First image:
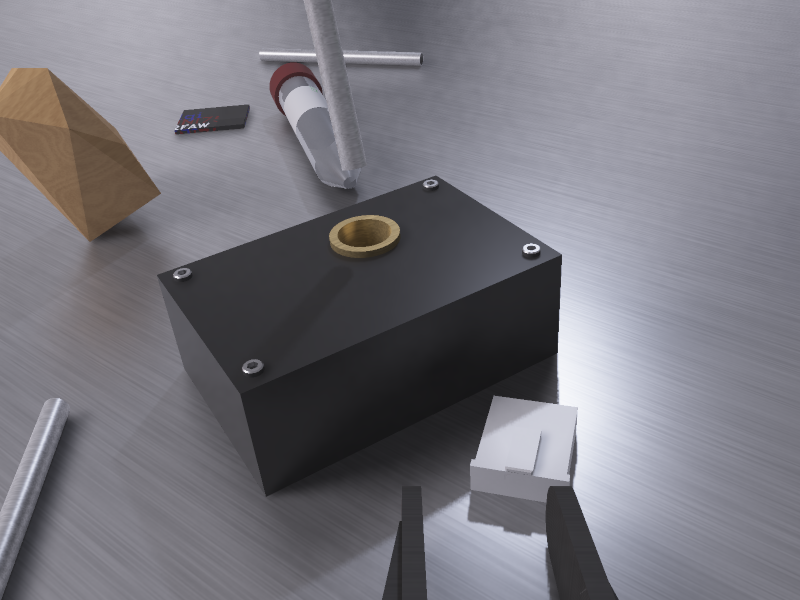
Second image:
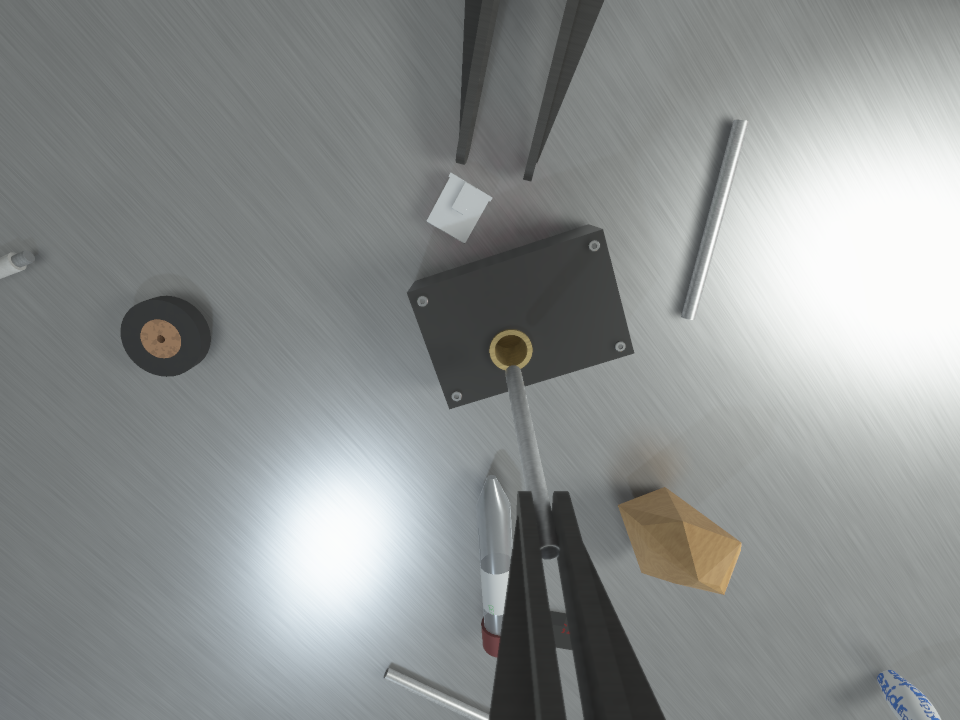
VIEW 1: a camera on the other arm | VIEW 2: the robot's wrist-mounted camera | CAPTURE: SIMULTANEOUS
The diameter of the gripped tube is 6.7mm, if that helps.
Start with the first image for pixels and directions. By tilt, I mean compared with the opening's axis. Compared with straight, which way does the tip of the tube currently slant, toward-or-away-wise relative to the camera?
Toward the camera
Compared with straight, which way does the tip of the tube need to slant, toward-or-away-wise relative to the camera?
Away from the camera
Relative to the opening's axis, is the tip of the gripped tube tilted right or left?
right
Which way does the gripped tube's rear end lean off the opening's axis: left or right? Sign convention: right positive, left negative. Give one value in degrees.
-6
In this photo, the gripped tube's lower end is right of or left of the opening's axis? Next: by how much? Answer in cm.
left, 0.06 cm
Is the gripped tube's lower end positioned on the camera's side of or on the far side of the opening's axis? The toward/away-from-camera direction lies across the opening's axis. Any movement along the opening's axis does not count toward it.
far side
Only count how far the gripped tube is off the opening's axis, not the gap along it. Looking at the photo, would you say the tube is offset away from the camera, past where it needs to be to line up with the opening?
Yes
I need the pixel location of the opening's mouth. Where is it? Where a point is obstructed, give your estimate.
x=364, y=232
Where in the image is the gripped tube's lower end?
x=354, y=166
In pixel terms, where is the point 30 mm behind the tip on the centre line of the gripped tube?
x=328, y=49
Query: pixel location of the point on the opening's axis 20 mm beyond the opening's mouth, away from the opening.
x=356, y=165
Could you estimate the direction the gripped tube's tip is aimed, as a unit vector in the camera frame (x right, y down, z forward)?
[0.20, 0.92, 0.34]
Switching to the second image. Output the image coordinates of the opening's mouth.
x=511, y=350
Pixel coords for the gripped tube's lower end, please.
x=513, y=372
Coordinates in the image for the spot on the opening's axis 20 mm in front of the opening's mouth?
x=513, y=364
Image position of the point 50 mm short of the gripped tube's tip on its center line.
x=529, y=453
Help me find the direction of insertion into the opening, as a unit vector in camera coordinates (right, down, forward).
[0.00, -0.30, 0.96]
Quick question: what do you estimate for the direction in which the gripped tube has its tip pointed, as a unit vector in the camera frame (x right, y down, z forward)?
[-0.06, -0.54, 0.84]
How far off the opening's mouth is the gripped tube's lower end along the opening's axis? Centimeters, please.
1.77 cm
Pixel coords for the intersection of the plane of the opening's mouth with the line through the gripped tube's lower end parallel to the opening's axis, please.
x=510, y=359
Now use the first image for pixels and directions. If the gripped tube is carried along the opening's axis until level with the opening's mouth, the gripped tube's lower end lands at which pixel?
x=361, y=225
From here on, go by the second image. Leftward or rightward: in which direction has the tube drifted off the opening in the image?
Leftward
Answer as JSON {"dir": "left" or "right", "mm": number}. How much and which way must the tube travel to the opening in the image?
{"dir": "right", "mm": 0.8}
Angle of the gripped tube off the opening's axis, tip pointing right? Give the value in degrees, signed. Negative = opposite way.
-1
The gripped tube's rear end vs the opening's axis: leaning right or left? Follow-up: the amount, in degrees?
right, 1 degree
